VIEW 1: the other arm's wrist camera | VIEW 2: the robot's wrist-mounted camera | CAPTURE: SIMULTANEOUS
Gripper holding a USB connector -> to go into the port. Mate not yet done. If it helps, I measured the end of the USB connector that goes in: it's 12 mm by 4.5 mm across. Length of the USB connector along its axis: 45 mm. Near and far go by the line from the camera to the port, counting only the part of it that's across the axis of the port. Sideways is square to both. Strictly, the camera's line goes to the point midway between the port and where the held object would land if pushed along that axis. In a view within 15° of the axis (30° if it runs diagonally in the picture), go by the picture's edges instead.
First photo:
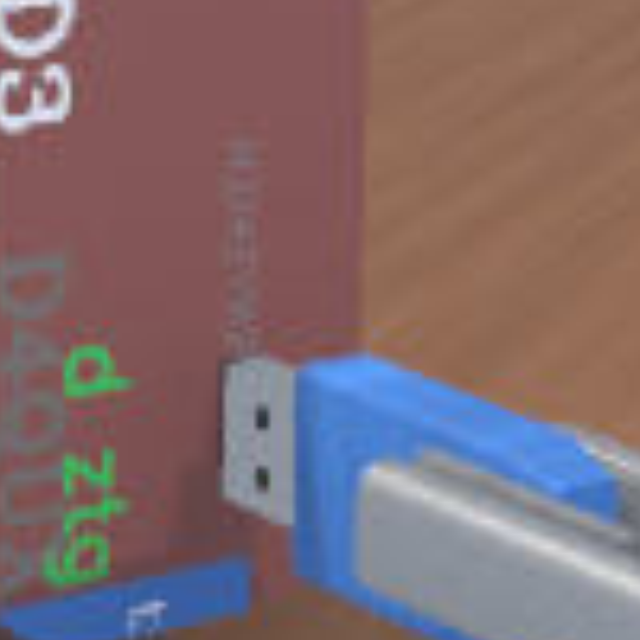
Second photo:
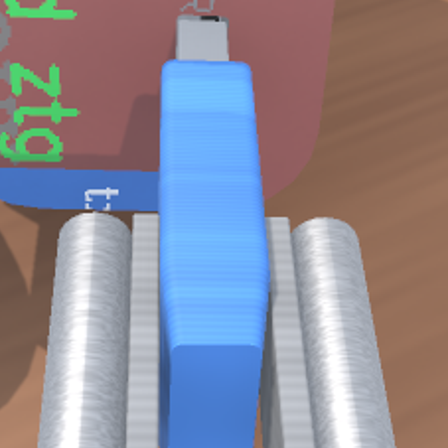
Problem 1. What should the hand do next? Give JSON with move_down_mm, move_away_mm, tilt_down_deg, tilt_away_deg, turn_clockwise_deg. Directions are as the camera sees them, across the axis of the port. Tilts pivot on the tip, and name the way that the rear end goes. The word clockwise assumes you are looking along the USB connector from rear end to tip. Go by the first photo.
{"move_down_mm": -0.1, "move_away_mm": 0.0, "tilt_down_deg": 0, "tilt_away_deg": 0, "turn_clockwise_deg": 0}

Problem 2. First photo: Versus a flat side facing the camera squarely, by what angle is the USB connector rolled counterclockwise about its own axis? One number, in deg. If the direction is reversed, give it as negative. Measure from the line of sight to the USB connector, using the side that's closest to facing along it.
28.3
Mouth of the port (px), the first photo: (244, 425)
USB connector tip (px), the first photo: (244, 427)
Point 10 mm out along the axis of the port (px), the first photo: (313, 455)
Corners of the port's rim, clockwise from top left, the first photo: (222, 359), (269, 351), (266, 489), (219, 499)
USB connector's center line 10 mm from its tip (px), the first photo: (314, 457)
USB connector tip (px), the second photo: (199, 74)
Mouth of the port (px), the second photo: (200, 72)
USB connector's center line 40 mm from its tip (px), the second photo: (210, 369)
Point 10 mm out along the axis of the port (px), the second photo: (202, 131)
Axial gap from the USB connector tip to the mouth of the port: 0.2 mm
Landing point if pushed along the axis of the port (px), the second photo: (199, 74)
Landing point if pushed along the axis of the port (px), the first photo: (243, 426)
